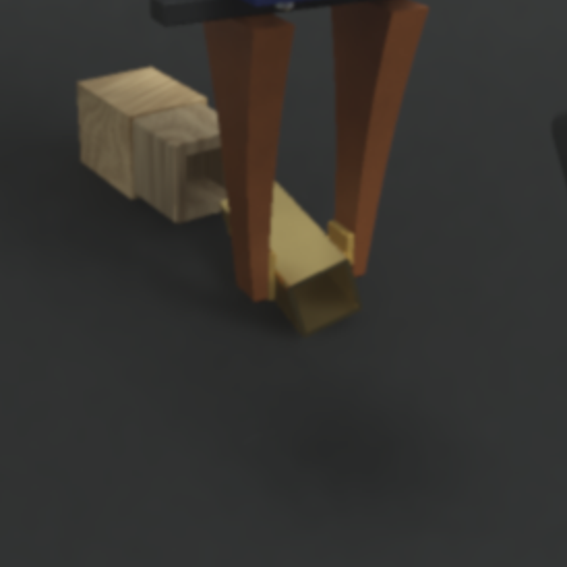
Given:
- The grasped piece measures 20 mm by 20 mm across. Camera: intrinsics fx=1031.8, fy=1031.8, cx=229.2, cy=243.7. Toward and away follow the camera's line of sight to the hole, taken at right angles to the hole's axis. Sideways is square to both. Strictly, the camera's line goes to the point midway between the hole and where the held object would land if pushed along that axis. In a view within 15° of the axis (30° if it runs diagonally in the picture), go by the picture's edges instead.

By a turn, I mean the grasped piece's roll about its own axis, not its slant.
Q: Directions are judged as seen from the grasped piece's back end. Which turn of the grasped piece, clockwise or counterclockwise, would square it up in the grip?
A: Clockwise
